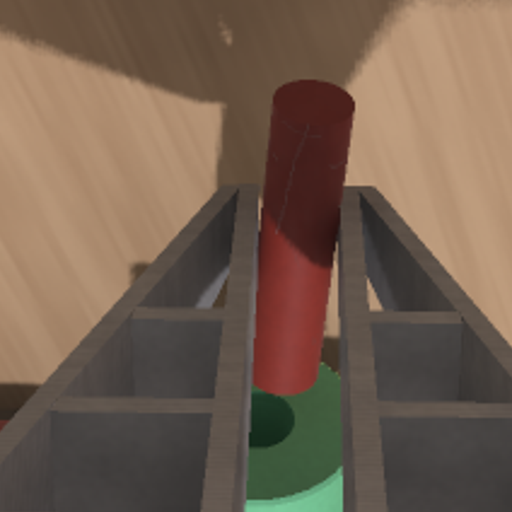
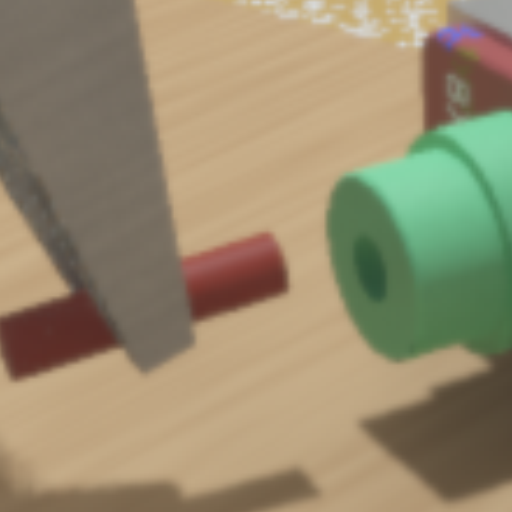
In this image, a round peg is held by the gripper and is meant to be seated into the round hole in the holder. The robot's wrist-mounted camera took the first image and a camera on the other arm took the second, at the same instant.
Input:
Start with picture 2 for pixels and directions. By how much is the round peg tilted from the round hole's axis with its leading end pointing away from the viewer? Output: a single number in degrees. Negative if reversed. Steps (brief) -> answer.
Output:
If it were straight, the round peg would be seen about 68° from end-on
It's seen about 73° from end-on
Its tail end leans 73 - 68 = 5° away from the viewer, so its leading end points toward the viewer
Answer: -5

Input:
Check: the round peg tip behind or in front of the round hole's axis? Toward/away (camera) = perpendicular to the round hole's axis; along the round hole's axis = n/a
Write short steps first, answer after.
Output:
Picture 2: leading end at (276, 262), round hole at (370, 268)
Picture 1: leading end at (281, 369), round hole at (256, 419)
Let g be the gap along the axis, d the offset away from picture 2's camera, and s the offset downward in picture 2
s ≈ -3.2 mm
In picture 2 it looks 9.1 mm out along the axis: 0.91 g + 0.41 d = 9.1
In picture 1 it looks 2.2 mm across the axis (right is positive): 0.89 d - 0.46 s = 2.2
Solving: g = 9.6 mm, d = 0.8 mm
Answer: behind
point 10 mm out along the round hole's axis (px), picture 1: (258, 346)
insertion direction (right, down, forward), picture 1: [-0.03, 0.78, 0.63]
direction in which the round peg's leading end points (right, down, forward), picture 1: [-0.09, 0.82, 0.57]
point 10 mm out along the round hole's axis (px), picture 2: (284, 293)
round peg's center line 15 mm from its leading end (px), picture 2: (140, 306)
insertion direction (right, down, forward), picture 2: [0.86, -0.26, 0.43]
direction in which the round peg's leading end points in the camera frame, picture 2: [0.89, -0.29, 0.35]
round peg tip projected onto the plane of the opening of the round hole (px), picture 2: (358, 239)
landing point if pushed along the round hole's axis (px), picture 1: (279, 439)
